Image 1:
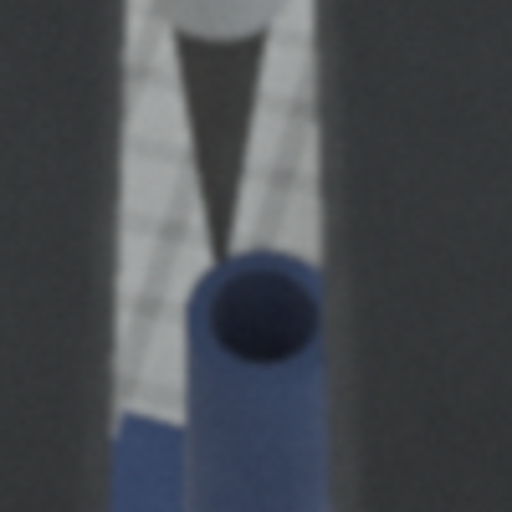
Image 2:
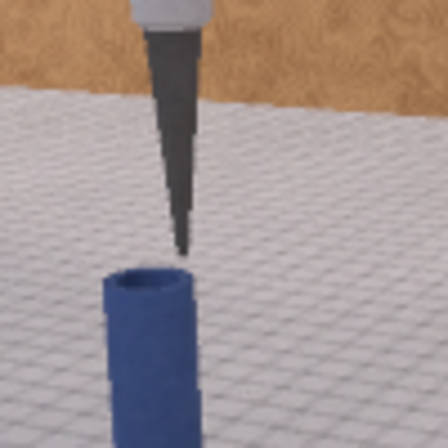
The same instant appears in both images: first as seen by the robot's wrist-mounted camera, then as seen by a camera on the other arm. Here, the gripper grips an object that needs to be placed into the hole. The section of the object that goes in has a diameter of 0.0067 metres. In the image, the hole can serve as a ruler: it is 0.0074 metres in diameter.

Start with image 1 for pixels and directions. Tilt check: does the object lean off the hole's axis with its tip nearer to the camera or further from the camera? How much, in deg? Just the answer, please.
0.2° nearer
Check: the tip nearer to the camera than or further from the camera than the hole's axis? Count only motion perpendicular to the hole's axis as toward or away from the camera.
further
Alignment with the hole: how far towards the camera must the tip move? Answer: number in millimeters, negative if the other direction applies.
3.3
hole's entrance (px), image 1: (263, 316)
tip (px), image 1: (220, 254)
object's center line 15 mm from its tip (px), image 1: (220, 113)
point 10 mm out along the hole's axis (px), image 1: (266, 226)
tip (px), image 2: (183, 256)
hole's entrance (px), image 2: (148, 279)
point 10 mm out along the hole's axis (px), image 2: (143, 195)
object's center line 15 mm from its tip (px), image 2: (177, 128)
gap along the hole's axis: 2.1 mm
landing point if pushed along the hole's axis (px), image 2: (184, 273)
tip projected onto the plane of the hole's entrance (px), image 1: (219, 273)
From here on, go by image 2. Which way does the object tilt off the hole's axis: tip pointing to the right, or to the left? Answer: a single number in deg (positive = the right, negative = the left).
-0.4
